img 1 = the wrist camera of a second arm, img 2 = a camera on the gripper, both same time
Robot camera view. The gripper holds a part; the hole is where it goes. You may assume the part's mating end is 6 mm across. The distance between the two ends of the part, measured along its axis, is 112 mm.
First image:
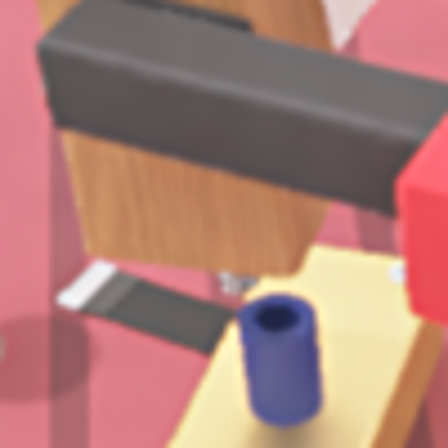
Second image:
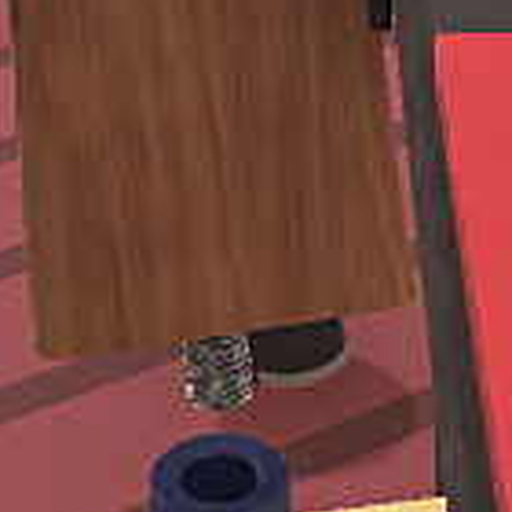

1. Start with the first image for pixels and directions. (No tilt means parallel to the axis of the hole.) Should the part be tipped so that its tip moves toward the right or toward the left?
Its tip should move toward the left.
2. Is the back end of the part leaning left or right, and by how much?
Left, 3.6°
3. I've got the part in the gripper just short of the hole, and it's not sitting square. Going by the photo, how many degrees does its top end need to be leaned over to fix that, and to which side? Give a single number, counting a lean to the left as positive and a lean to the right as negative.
-3.6°
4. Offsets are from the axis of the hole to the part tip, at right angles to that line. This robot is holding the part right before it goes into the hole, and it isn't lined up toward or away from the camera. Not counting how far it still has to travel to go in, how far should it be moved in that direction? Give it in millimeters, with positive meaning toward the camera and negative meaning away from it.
+3.0 mm
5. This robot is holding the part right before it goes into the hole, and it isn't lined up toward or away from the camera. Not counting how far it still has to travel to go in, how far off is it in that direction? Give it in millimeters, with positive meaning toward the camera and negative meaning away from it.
-3.0 mm
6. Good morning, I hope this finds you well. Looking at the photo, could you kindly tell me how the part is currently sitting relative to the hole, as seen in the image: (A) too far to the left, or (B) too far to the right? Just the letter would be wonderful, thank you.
A
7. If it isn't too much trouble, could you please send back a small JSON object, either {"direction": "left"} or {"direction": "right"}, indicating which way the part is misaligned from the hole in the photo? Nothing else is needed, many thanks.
{"direction": "left"}
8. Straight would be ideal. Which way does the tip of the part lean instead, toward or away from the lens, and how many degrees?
Away from the lens, 1.8°
